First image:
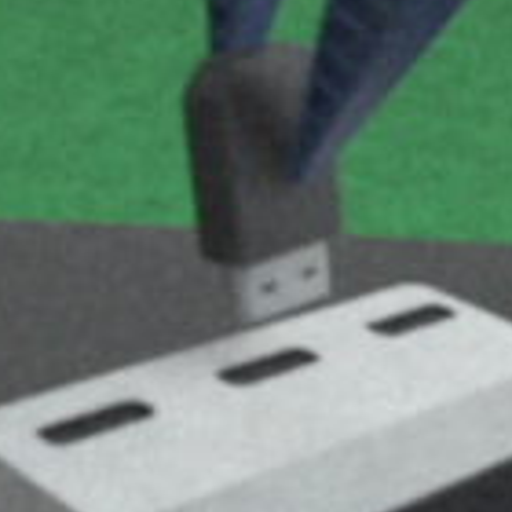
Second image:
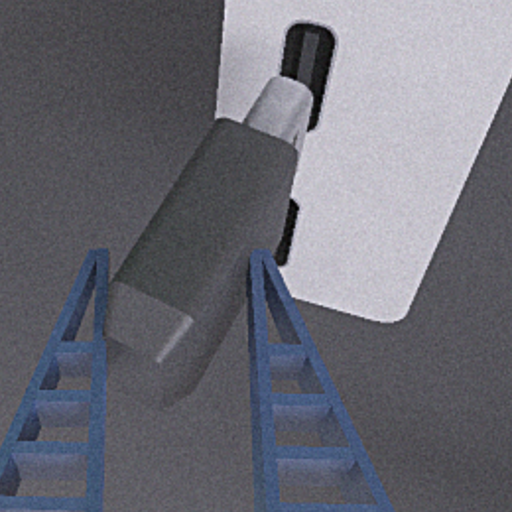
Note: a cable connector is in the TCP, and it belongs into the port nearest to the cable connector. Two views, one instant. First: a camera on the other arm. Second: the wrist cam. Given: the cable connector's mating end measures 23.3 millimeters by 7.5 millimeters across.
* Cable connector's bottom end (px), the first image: (278, 304)
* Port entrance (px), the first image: (268, 366)
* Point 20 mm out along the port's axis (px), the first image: (276, 270)
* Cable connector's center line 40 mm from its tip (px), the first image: (256, 99)
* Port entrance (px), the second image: (302, 80)
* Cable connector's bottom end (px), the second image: (283, 128)
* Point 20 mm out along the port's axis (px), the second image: (270, 165)
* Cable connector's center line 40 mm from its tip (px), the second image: (164, 324)
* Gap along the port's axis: 12.7 mm
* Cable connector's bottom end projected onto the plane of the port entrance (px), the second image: (304, 74)
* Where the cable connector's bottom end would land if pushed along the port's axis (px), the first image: (273, 364)

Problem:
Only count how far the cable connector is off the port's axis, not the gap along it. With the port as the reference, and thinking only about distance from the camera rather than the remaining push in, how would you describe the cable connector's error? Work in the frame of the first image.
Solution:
Further from the camera than the target

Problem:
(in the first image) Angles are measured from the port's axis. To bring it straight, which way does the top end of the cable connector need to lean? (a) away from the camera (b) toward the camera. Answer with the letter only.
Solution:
b

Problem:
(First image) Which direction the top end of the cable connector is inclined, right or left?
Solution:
It is inclined to the left.

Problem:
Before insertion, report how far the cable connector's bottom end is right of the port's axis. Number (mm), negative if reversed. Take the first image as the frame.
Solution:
0.9

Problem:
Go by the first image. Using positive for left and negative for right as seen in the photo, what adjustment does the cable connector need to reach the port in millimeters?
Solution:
+0.9 mm

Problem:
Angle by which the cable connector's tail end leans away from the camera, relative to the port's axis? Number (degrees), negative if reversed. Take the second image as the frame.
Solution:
6

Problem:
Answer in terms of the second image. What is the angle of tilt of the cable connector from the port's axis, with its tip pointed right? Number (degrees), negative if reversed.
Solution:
9

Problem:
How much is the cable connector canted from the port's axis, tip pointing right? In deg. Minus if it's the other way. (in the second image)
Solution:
9
